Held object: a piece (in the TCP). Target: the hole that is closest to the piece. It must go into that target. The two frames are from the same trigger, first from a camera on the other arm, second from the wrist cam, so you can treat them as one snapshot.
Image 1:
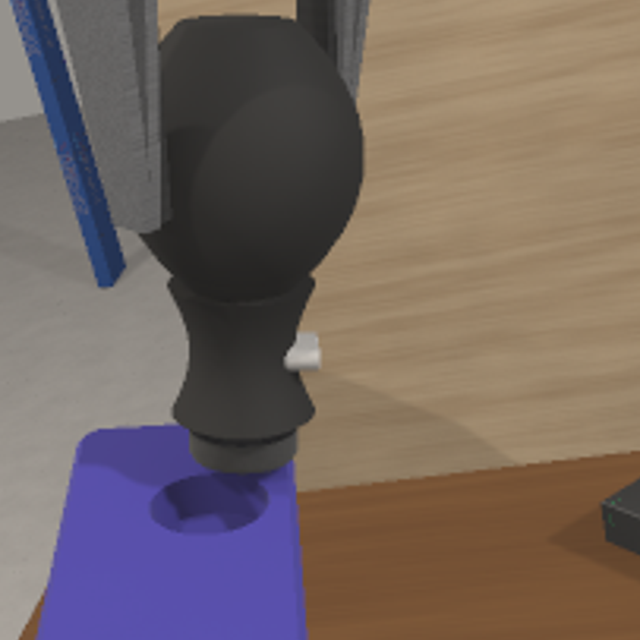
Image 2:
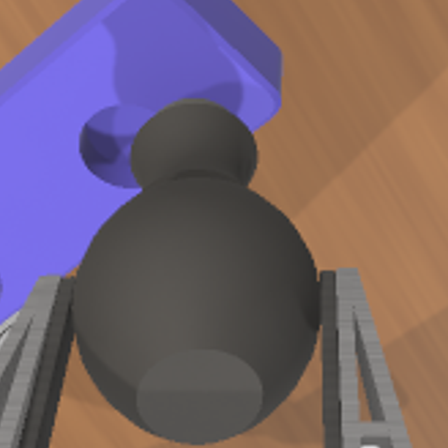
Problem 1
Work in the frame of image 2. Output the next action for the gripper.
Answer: Tilt the piece's back end 5 degrees left, pivoting on its tip. Move the piece 10.3 mm left and 5.7 mm farther from the camera. Then slide it straight in.
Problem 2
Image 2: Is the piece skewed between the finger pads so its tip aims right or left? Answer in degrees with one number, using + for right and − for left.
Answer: -5
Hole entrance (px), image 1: [209, 503]
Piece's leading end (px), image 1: [243, 452]
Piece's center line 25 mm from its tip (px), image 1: [241, 286]
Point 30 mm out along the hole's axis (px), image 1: [190, 302]
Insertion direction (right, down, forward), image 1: [0.06, 0.88, 0.46]
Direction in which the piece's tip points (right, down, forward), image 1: [0.00, 0.92, 0.39]
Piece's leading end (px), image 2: [193, 136]
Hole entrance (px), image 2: [128, 147]
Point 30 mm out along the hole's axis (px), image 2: [101, 258]
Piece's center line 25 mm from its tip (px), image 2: [195, 226]
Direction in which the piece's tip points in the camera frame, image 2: [-0.08, -0.45, 0.89]
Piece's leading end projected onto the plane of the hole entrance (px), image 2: [194, 130]
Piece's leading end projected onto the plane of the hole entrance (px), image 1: [244, 463]
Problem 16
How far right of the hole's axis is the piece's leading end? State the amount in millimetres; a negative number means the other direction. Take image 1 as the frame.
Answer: 5.5
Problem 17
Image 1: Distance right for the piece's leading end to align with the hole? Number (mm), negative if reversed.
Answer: -5.5
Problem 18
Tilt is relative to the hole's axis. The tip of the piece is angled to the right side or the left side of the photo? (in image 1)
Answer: It is angled to the left side.
